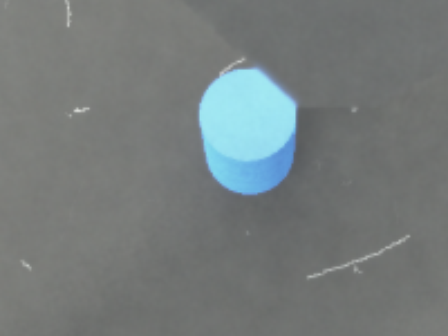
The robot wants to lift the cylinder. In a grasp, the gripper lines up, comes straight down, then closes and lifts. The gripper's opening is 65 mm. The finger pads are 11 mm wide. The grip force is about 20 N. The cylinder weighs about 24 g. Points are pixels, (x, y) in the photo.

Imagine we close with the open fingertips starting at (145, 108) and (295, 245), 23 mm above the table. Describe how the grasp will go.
It slips out as the fingers close.
